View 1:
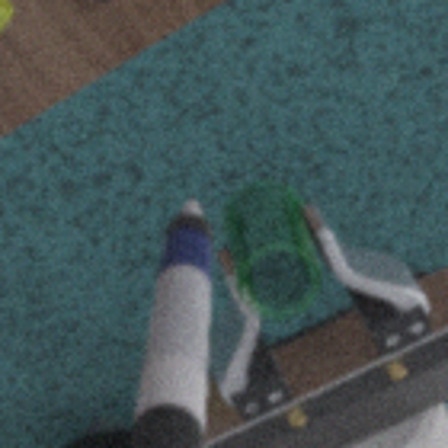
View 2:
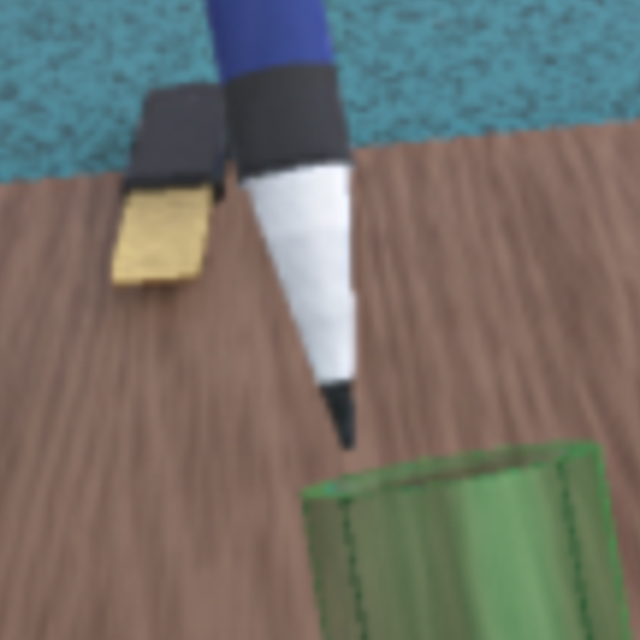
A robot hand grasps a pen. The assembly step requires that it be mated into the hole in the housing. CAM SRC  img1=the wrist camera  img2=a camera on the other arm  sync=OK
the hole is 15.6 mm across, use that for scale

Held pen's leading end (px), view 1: (192, 197)
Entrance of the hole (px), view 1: (279, 282)
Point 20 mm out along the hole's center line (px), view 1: (288, 321)
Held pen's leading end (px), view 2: (349, 449)
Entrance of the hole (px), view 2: (450, 468)
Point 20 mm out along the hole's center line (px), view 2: (405, 183)
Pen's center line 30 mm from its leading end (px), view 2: (284, 107)
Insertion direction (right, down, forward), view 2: [0.16, 0.99, -0.04]
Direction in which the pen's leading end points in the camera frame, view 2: [0.19, 0.98, -0.10]
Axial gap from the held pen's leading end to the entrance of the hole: 0.2 mm
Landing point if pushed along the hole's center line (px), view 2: (349, 451)
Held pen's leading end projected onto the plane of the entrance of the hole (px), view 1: (192, 197)
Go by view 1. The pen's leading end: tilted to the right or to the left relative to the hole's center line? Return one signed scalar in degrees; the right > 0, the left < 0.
3
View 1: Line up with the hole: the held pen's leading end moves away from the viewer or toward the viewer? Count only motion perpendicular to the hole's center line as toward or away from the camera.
Away
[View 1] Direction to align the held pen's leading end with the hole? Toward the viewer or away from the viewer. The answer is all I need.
Away
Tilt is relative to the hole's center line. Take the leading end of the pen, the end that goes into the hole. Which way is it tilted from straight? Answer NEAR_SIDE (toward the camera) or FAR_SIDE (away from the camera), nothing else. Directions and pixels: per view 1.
FAR_SIDE
